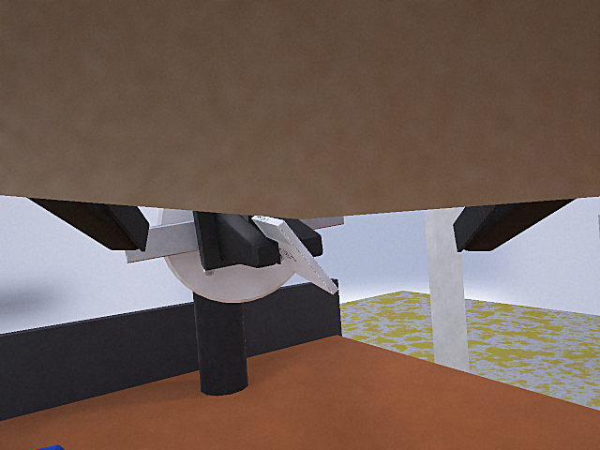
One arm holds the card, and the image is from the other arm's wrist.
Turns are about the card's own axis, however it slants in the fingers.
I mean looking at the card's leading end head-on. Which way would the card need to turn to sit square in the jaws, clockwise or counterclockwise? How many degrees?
clockwise, 31°

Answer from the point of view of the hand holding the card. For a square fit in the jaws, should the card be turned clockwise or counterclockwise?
counterclockwise
